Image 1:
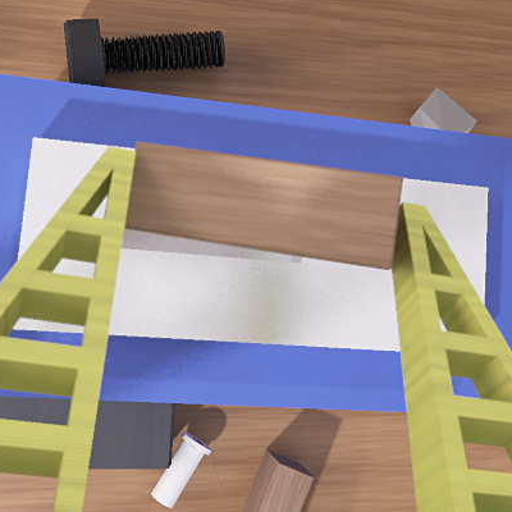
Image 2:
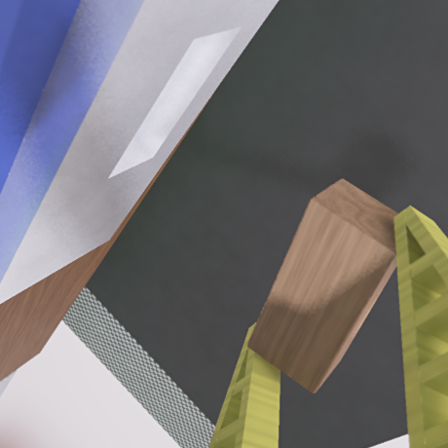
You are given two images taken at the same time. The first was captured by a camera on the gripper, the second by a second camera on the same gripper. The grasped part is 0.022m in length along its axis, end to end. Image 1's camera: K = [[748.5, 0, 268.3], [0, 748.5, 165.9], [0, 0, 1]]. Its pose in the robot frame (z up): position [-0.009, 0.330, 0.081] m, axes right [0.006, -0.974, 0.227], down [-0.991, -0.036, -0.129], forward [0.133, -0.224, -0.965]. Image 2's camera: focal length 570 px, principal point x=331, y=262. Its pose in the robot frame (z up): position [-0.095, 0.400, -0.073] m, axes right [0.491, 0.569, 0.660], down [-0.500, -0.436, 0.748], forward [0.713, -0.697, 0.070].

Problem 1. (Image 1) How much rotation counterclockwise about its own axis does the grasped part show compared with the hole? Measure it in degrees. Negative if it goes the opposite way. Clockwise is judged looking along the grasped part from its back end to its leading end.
-4

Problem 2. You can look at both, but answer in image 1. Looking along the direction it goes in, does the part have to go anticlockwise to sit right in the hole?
Yes

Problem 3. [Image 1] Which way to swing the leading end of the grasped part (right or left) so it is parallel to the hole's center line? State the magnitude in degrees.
20 deg left

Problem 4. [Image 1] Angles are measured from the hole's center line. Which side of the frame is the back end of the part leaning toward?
Left

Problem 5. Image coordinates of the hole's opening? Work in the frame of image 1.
x=214, y=224

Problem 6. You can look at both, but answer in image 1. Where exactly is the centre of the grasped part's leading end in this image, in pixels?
x=274, y=213

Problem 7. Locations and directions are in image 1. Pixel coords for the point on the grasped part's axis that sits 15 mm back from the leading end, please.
x=264, y=206

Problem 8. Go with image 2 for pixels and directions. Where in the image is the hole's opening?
x=170, y=107

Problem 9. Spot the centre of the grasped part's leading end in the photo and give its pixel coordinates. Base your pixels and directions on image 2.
x=291, y=265

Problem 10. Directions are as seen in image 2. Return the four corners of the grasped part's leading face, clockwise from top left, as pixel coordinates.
x=310, y=199, x=339, y=179, x=276, y=316, x=247, y=343

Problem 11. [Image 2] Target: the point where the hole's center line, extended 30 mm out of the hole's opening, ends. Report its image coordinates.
x=253, y=202

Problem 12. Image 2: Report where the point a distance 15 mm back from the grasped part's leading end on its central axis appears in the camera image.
x=340, y=298

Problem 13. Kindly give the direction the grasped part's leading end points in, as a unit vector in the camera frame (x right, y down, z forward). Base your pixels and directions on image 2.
[-0.82, -0.54, 0.17]

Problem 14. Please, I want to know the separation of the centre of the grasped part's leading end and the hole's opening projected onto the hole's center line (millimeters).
47.9

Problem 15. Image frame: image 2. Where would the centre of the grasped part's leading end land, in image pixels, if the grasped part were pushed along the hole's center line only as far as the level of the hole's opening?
x=162, y=120

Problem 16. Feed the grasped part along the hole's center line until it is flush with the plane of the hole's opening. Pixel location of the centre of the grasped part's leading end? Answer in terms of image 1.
x=232, y=225

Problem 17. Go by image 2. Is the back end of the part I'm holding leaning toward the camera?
Yes.
